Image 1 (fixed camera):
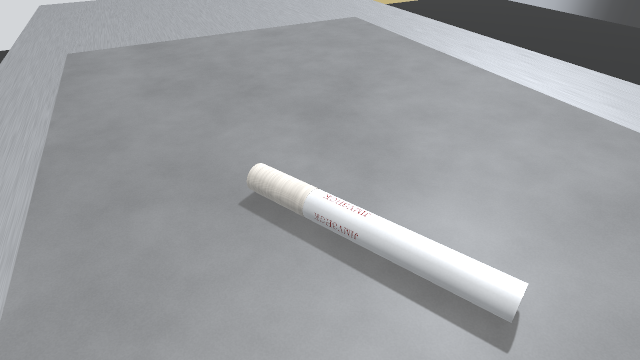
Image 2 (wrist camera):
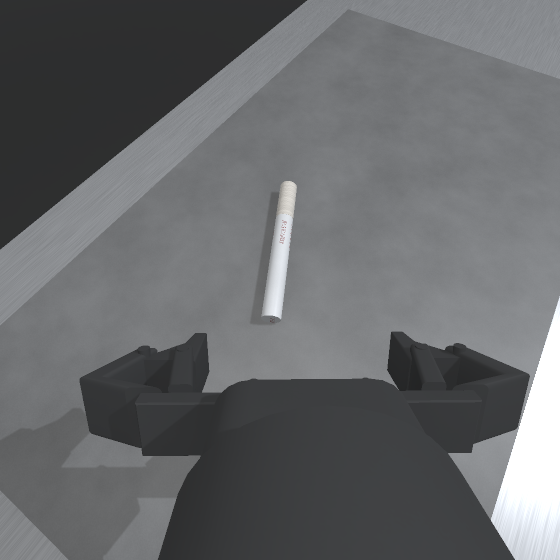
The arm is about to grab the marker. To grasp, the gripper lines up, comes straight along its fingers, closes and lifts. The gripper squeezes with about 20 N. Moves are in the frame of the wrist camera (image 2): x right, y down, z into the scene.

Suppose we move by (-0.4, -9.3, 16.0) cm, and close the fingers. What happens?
It's held firmly, and lifts cleanly.

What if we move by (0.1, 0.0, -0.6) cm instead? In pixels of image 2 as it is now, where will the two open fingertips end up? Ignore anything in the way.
(207, 355) and (396, 354)

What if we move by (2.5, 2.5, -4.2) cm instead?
(257, 454) and (504, 451)
